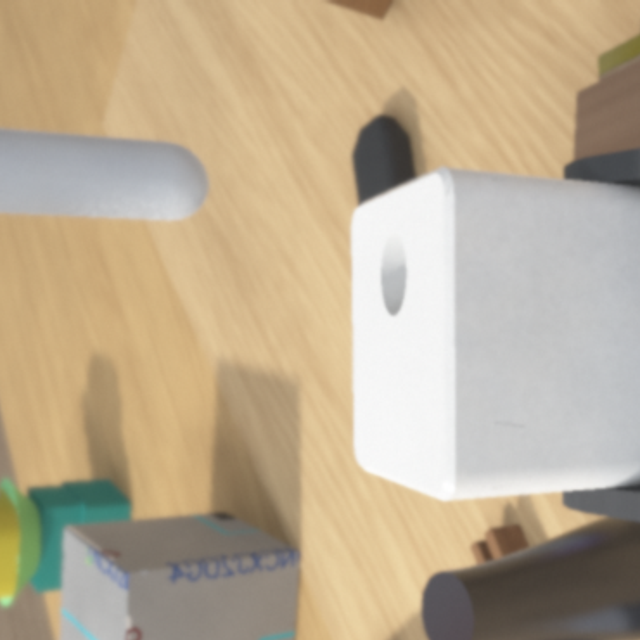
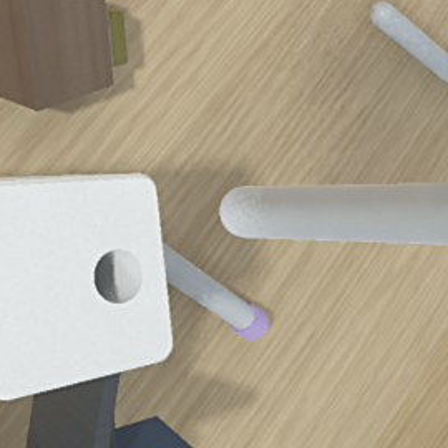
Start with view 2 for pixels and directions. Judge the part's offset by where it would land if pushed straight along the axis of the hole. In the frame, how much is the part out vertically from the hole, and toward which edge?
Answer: 11.5 mm, toward the top edge
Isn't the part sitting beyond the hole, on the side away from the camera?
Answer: Yes
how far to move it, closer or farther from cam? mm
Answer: closer, 8.2 mm
